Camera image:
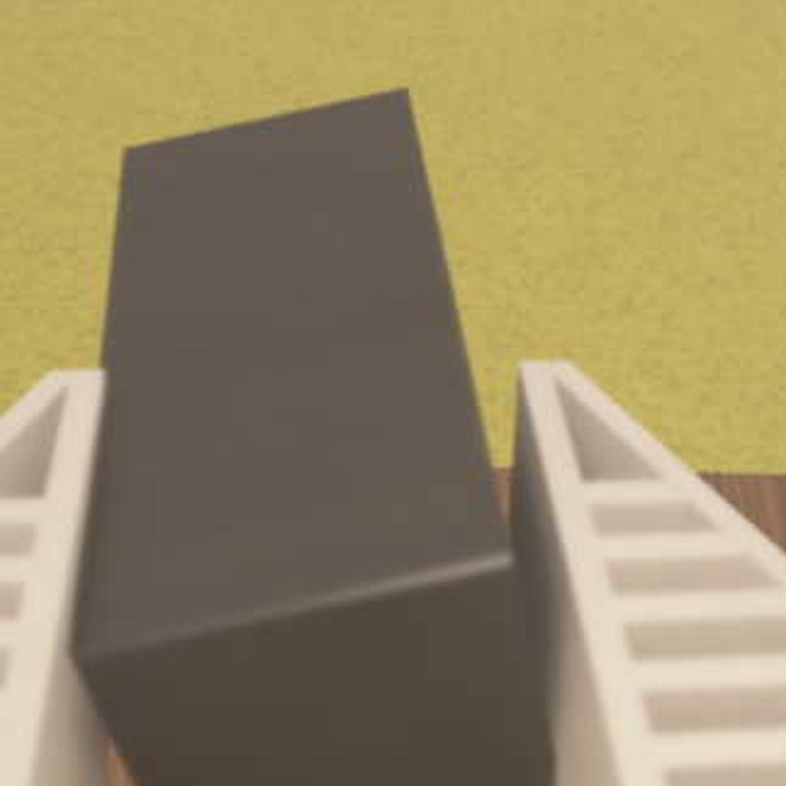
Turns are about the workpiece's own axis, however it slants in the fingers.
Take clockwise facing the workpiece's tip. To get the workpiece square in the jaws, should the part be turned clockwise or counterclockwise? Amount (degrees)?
counterclockwise, 12.4°
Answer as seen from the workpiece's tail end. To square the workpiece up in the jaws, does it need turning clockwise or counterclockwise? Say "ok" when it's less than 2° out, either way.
clockwise
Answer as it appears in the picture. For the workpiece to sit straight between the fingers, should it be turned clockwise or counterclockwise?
clockwise
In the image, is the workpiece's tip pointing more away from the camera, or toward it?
away
